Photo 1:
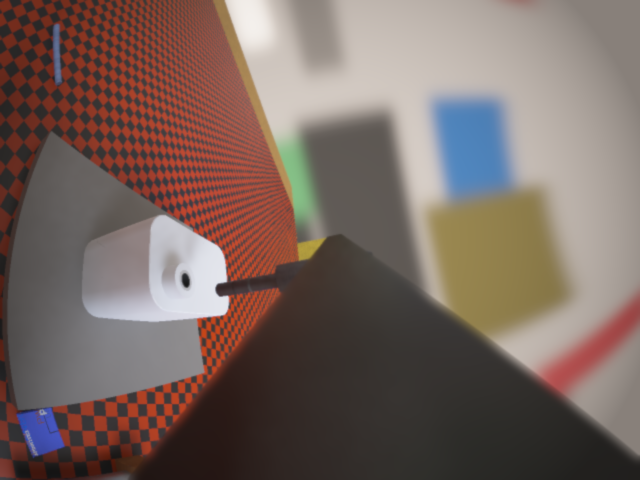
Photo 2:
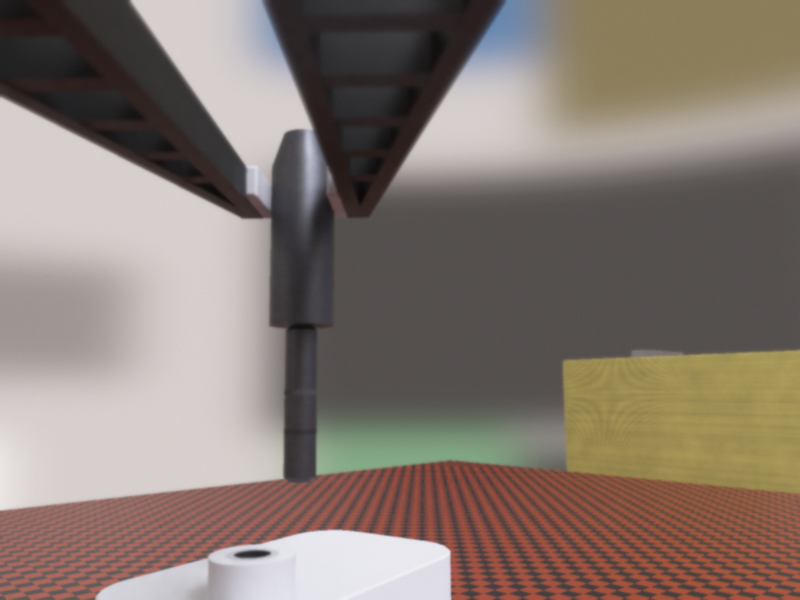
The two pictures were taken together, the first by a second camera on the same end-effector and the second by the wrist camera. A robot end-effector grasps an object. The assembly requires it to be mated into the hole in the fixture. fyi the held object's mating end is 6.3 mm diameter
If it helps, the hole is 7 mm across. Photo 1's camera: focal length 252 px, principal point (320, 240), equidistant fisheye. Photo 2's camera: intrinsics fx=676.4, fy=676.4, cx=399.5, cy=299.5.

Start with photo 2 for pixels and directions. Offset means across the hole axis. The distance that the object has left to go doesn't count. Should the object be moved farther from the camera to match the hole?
No

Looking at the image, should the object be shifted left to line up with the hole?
Yes

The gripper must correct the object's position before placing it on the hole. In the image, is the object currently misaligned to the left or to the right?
To the right

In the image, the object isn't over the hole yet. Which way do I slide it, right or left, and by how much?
Left, 8.5 mm
